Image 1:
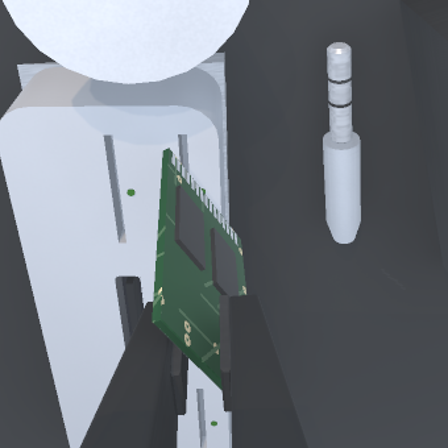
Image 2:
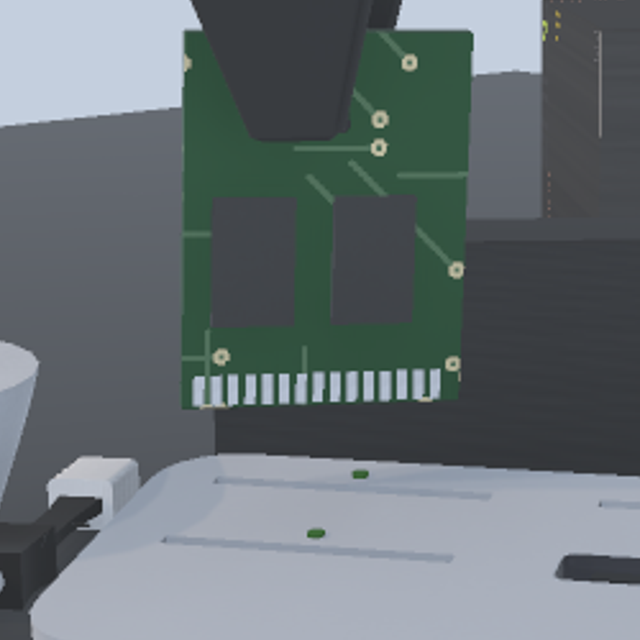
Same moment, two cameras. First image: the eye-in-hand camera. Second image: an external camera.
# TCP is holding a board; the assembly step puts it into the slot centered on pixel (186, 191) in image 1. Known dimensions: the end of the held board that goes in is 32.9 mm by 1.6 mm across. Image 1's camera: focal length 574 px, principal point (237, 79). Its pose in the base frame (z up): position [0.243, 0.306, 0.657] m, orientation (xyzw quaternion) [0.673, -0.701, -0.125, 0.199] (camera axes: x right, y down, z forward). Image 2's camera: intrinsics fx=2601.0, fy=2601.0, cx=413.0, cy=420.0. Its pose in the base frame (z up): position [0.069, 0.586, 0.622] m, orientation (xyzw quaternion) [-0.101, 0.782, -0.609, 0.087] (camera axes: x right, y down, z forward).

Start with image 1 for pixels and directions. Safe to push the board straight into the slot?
Not yet. Tilt the board's tail end 5 degrees to the left and 3 degrees toward the viewer, pivoting on its leading end. Twist it 28 degrees clockwise, as seen from its tail end. Shift the board 4 mm to the left and 6 mm away from the viewer. Then guide it straight in.
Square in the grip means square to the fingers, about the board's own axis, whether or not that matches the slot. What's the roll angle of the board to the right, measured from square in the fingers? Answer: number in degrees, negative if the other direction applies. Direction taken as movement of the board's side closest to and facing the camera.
-26
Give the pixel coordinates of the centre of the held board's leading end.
(204, 197)
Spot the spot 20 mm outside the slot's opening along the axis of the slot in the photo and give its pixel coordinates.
(178, 248)
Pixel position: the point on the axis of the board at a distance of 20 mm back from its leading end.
(206, 264)
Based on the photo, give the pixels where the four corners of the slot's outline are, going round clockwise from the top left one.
(177, 134), (186, 134), (193, 243), (185, 243)
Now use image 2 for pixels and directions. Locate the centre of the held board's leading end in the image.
(320, 403)
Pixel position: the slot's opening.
(351, 488)
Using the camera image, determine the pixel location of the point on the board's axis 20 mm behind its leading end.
(324, 236)
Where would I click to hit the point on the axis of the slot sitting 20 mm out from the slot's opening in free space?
(341, 325)
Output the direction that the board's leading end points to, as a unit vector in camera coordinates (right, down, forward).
[-0.03, 0.96, 0.29]
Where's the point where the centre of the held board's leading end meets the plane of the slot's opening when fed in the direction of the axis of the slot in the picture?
(324, 469)
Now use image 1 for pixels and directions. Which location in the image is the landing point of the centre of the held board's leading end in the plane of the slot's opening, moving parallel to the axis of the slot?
(206, 175)
